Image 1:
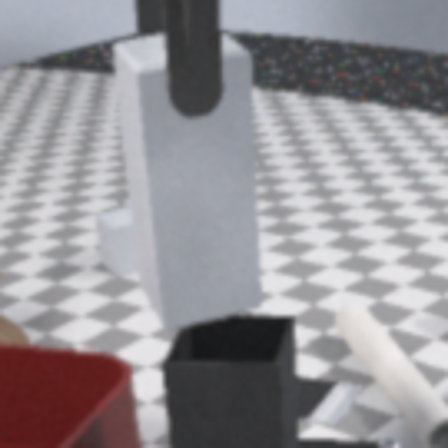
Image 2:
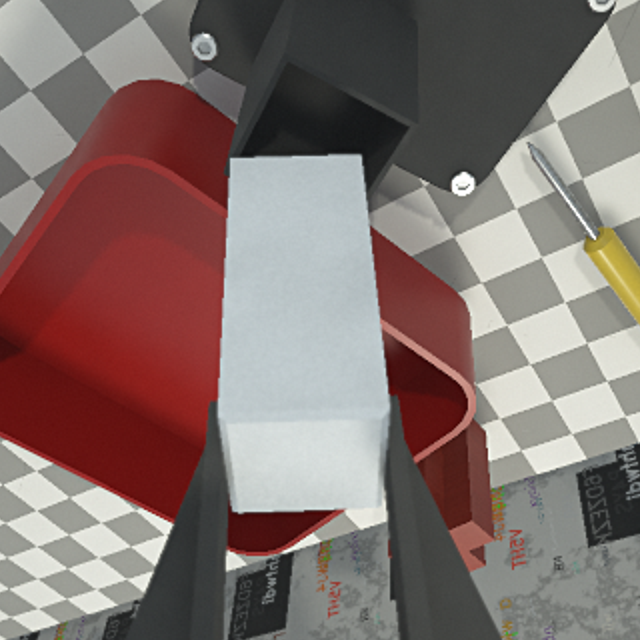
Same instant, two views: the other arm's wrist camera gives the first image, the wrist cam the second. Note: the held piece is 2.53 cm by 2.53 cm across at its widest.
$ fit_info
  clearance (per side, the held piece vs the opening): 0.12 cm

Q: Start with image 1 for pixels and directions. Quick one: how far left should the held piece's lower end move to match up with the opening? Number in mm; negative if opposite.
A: -7.2
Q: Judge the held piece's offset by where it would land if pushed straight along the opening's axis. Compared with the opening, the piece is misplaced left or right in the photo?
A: Left
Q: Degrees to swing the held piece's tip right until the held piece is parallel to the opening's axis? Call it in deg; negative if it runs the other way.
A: -1
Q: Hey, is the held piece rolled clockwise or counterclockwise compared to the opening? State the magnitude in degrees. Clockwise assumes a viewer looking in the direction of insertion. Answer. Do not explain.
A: Counterclockwise, 28 deg
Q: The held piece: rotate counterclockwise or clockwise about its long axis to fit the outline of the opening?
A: Clockwise
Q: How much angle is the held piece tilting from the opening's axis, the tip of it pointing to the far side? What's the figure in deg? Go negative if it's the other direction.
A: +6
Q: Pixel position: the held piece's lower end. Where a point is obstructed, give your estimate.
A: x=200, y=298
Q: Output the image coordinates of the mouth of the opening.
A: x=230, y=338
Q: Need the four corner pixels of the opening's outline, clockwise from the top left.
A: x=190, y=315, x=290, y=316, x=275, y=363, x=167, y=362
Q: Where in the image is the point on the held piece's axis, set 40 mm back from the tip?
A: x=187, y=154
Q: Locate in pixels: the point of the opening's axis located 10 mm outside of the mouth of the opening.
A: x=228, y=303
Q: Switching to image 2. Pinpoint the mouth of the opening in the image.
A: x=318, y=150
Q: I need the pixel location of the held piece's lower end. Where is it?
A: x=297, y=207
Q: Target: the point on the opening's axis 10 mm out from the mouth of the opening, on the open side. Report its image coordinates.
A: x=314, y=176
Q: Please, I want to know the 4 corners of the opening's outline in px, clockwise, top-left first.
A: x=287, y=61, x=410, y=127, x=344, y=227, x=231, y=172
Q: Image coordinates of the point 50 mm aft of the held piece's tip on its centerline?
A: x=303, y=386
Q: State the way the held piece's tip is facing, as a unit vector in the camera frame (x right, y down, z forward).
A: [-0.03, -0.77, 0.64]
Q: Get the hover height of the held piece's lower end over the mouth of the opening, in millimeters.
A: 11.2 mm
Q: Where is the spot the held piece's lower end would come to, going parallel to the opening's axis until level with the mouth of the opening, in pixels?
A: x=301, y=177
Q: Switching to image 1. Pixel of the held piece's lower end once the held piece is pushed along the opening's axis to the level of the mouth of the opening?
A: x=202, y=337
